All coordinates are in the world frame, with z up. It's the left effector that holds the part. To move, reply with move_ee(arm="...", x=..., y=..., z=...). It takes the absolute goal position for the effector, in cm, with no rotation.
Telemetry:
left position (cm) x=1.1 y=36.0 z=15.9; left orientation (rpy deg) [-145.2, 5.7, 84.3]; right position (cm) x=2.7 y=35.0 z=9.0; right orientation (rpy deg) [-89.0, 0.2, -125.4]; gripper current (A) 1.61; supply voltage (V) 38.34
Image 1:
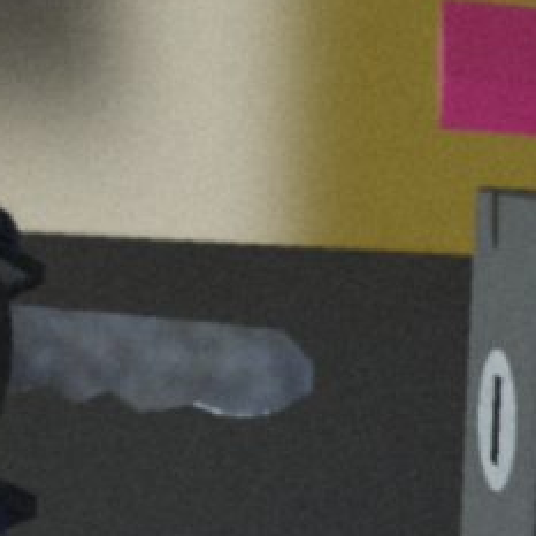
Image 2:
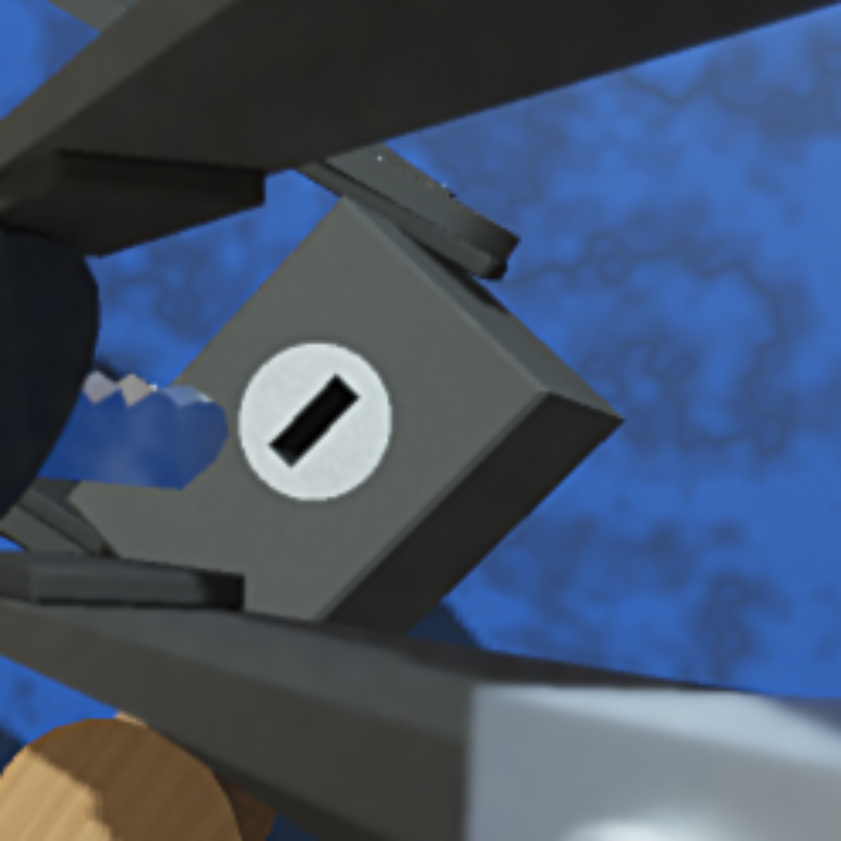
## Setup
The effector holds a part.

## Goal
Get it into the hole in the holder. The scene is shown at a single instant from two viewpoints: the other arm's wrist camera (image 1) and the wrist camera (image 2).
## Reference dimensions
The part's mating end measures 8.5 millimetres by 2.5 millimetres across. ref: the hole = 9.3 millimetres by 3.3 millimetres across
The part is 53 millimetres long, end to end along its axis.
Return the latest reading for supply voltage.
38.34 V
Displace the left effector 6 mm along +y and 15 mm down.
move_ee(arm="left", x=1.1, y=36.6, z=14.4)
